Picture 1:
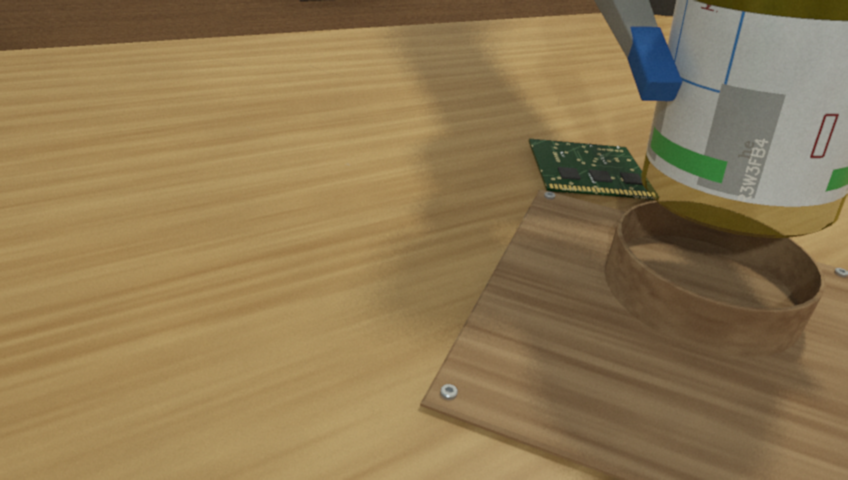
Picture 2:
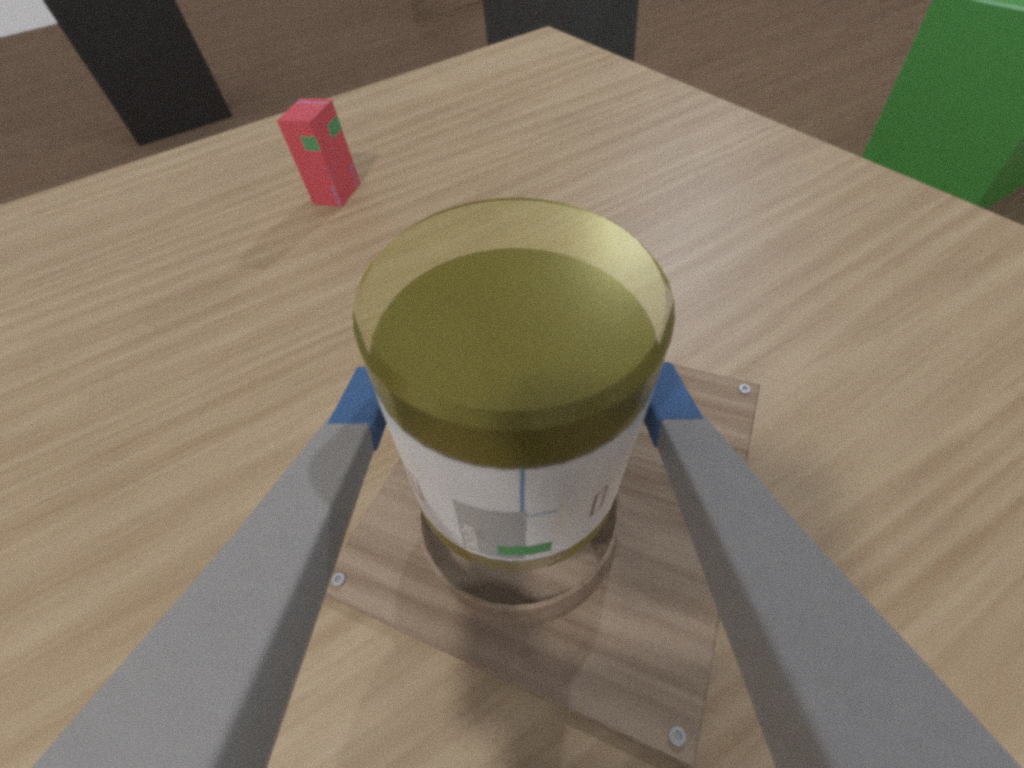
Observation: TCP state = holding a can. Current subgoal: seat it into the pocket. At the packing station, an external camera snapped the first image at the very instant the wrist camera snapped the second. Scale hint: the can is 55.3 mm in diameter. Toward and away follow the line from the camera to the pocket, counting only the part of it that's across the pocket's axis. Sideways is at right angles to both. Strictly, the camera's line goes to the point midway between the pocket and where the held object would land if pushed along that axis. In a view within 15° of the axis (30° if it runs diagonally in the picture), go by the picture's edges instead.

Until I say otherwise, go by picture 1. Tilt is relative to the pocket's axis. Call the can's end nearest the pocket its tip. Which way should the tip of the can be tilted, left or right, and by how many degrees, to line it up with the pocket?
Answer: Left, 5 degrees
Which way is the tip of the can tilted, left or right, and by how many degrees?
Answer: Right, 5 degrees
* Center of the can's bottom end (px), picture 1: (734, 195)
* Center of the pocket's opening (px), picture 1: (717, 248)
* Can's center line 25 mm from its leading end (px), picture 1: (757, 116)
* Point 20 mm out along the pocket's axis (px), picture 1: (740, 192)
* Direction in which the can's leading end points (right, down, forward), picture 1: [-0.02, 0.87, 0.50]
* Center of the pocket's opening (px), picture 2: (517, 502)
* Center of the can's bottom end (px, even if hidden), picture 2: (515, 473)
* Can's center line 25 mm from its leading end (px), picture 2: (515, 426)
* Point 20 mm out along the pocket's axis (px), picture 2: (511, 470)
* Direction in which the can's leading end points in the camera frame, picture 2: [0.01, 0.59, 0.80]
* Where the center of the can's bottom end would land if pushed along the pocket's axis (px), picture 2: (520, 503)
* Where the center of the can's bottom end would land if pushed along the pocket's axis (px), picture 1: (713, 247)
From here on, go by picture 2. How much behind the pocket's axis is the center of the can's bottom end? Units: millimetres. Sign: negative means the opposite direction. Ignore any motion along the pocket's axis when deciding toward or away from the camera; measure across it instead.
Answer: -0.5
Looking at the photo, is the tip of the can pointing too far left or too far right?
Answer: It's pointing too far left.
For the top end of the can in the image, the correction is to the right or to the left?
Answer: left
